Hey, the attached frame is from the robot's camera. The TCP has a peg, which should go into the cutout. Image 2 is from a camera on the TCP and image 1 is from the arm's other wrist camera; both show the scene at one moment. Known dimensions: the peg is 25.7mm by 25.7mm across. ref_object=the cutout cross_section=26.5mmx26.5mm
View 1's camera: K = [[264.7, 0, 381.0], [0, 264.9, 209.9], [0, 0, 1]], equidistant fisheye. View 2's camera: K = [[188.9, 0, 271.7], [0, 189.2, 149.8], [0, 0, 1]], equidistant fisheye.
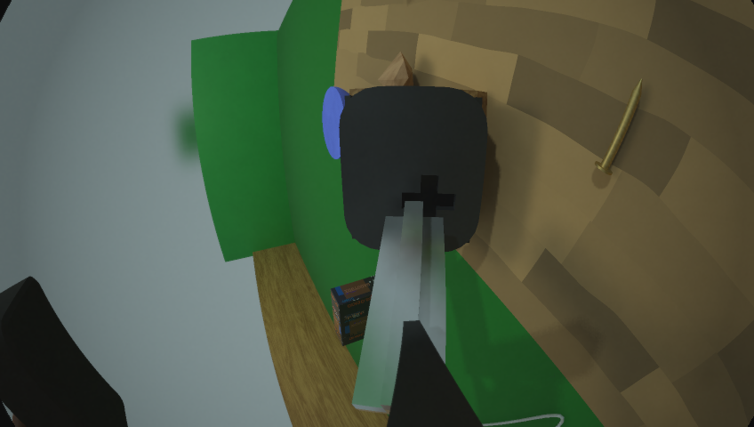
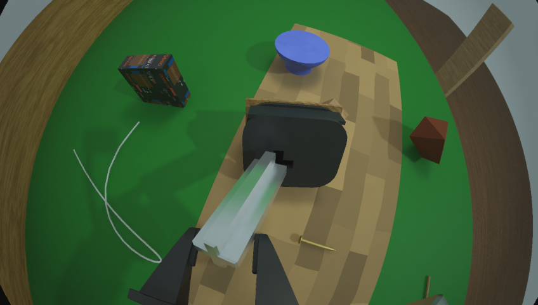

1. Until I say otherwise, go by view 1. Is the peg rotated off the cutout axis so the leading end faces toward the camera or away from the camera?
Toward
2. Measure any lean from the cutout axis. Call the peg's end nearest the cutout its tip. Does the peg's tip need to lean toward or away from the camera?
It needs to lean away from the camera.
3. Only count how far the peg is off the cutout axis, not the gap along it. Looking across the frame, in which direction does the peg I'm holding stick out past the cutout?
To the left.
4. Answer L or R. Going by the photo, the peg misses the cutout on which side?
L
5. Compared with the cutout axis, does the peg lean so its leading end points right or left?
Right
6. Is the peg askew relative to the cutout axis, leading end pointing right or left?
Right
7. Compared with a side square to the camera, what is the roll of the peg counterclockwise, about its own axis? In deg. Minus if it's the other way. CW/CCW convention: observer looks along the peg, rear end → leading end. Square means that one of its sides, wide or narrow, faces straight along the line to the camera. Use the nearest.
3
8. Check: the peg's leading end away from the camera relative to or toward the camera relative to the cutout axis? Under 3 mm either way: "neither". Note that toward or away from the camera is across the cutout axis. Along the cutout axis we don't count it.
Away
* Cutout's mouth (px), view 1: (428, 201)
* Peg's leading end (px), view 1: (414, 221)
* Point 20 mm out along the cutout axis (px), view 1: (430, 218)
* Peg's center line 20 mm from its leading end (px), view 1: (412, 255)
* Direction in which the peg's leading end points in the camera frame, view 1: [0.13, -0.66, 0.74]
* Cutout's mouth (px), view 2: (277, 163)
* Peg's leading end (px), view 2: (270, 165)
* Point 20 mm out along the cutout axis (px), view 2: (277, 180)
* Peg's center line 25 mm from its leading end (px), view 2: (258, 186)
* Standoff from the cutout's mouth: 11.2 mm
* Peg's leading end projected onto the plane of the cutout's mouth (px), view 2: (271, 156)
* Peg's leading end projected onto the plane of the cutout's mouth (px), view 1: (414, 211)
